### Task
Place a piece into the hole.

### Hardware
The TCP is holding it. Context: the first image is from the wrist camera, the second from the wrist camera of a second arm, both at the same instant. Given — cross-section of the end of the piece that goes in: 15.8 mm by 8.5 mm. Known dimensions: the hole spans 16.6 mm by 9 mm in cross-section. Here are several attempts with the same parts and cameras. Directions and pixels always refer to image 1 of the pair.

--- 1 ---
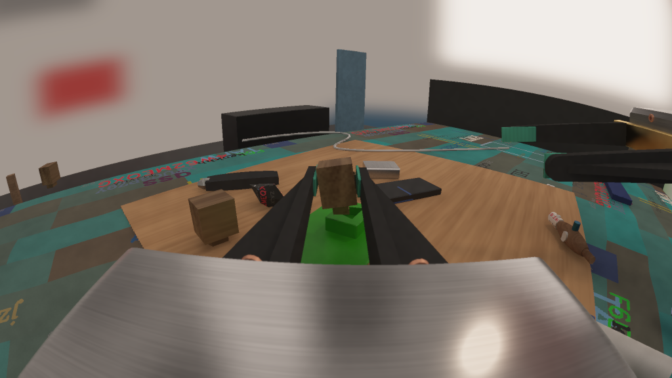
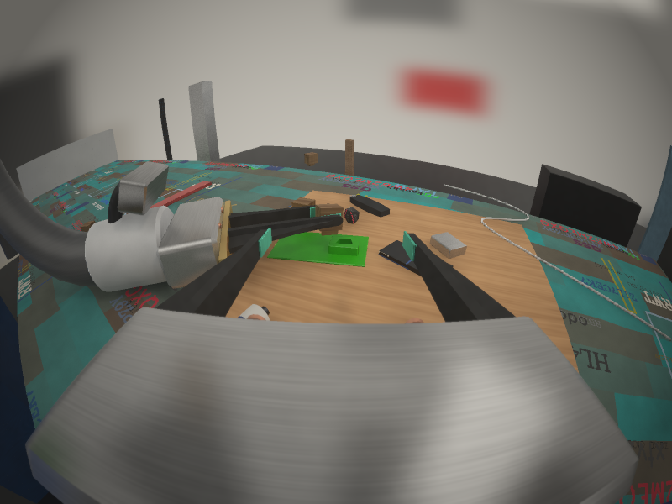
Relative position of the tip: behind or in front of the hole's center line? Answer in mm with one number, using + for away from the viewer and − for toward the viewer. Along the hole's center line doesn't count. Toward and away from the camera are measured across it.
-14.3
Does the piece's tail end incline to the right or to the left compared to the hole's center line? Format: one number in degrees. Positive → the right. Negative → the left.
-9
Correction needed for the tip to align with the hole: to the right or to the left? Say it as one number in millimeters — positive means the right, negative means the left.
5.6

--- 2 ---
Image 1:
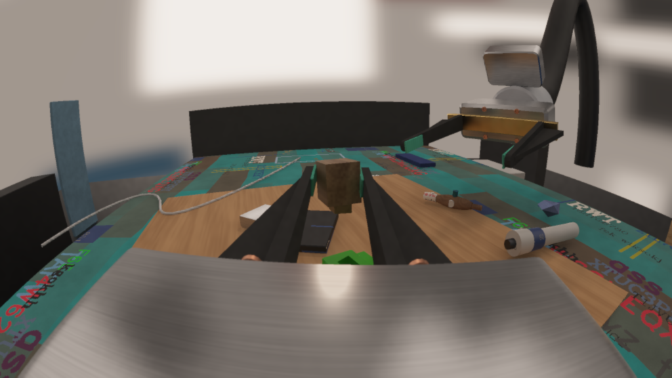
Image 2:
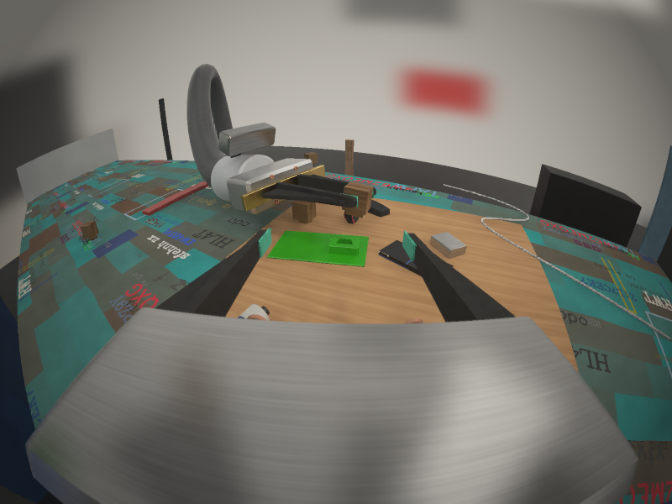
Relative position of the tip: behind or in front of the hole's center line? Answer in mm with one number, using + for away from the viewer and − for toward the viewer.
7.9
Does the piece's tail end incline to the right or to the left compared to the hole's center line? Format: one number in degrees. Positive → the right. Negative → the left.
-2
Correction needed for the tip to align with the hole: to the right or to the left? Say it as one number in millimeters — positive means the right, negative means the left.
5.1
